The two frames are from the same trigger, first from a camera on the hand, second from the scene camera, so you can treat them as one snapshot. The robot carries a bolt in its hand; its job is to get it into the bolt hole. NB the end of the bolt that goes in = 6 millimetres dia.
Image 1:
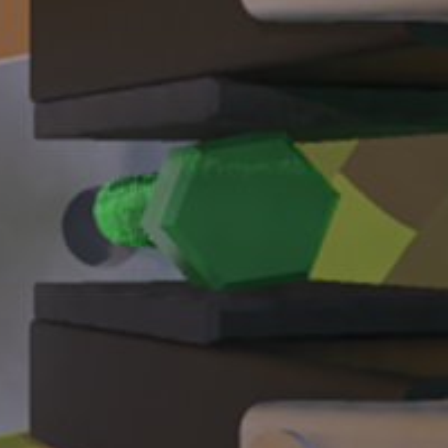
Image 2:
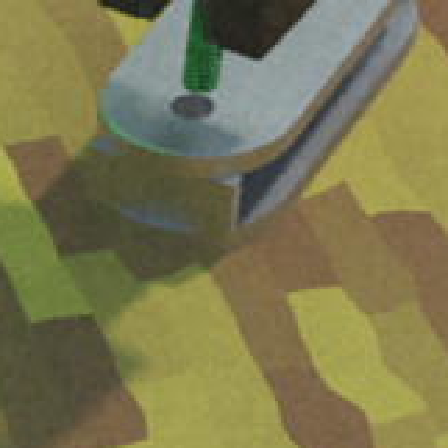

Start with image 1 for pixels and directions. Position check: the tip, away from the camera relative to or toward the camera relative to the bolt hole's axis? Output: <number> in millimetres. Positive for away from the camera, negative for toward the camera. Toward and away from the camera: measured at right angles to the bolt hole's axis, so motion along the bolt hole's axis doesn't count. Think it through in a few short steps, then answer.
Image 1: tip at (129, 210), bolt hole at (102, 227)
Image 2: tip at (199, 86), bolt hole at (192, 106)
Let g be the gap along the axis, d the offset away from image 1's camera, and s the offset downward in image 1
s ≈ -1.2 mm
In image 1 it looks 2.2 mm out along the axis: 0.38 g + 0.92 d + 0.01 s = 2.2
In image 2 it looks 3.2 mm out along the axis: 0.83 g - 0.49 d + 0.27 s = 3.2
Solving: g = 4.6 mm, d = 0.5 mm
Final answer: 0.5

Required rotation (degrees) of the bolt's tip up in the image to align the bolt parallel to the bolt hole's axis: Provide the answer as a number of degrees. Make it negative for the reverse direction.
-2

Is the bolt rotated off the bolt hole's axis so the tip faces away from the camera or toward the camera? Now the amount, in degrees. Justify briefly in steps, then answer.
If it were straight, the bolt would be seen about 24° from end-on
It's seen about 15° from end-on
Its rear end leans 24 - 15 = 9° toward the camera, so its tip points away from the camera
Final answer: away, 9 degrees
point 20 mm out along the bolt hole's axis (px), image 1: (219, 219)
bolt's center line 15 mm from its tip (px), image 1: (190, 210)
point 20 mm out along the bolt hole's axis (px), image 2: (202, 0)
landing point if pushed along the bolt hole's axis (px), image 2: (197, 109)
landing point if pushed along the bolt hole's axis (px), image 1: (107, 213)

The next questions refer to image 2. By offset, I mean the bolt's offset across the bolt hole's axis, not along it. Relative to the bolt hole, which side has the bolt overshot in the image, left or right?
Right

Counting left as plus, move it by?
0.8 mm

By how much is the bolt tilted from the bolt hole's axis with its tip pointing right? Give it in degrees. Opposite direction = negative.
-3

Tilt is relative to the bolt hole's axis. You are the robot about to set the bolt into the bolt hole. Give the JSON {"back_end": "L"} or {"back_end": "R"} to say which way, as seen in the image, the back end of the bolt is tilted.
{"back_end": "R"}
